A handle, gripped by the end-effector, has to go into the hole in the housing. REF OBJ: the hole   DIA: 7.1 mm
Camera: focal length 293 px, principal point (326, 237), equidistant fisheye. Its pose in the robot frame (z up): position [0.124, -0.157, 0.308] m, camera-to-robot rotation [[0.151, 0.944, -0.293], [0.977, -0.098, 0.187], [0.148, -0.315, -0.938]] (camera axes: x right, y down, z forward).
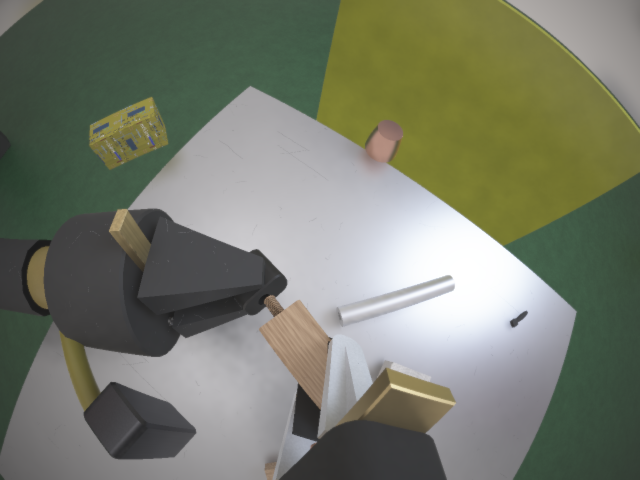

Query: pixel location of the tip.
(268, 299)
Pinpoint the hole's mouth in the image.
(264, 299)
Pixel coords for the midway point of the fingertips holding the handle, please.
(326, 366)
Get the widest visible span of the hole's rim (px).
14 px
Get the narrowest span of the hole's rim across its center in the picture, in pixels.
7 px
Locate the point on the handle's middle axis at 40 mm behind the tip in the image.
(320, 367)
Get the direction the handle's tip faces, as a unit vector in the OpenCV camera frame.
[-0.60, -0.61, 0.52]
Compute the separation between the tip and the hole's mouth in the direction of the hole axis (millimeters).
6 mm
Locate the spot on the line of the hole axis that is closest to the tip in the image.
(270, 307)
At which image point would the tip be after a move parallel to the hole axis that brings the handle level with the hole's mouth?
(262, 291)
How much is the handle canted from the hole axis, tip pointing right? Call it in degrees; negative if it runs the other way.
5.7
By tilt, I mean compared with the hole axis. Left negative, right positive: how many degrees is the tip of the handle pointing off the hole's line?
5.7°
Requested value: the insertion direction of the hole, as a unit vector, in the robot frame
[-0.75, -0.51, -0.41]
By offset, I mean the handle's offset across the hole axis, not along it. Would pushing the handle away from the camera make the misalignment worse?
No
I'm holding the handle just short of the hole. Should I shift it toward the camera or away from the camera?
I should shift it away from the camera.
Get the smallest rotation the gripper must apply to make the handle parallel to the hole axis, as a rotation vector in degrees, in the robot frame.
[-1, -3, 5]
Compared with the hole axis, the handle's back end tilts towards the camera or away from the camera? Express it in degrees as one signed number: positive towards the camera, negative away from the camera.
-1.3
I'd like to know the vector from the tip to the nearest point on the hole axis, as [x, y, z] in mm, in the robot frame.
[3.2, 0.3, -6.2]
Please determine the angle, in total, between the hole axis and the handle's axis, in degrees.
5.9°
